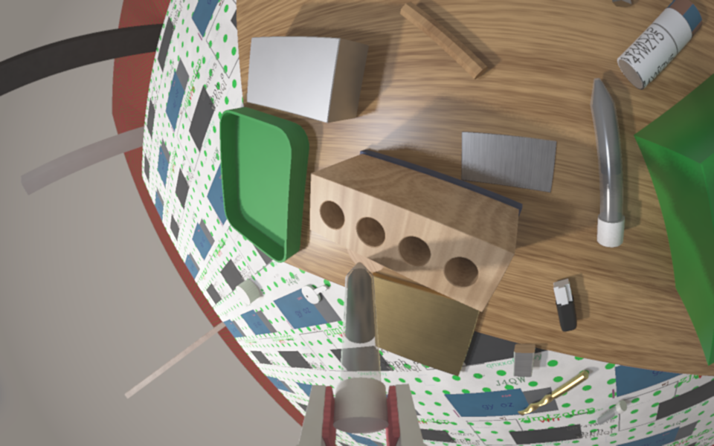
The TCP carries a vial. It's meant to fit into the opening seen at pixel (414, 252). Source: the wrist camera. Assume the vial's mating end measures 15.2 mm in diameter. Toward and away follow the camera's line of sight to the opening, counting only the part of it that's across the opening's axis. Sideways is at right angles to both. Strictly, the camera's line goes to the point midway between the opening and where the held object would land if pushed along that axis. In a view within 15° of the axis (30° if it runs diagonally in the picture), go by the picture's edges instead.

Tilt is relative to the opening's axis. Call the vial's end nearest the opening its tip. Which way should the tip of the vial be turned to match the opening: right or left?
Right

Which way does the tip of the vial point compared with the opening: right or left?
Left

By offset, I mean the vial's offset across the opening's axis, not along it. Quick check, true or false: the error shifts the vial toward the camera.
False

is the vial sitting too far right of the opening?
no

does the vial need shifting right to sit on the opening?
yes

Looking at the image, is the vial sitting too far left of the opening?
Yes

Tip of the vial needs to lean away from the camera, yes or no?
No
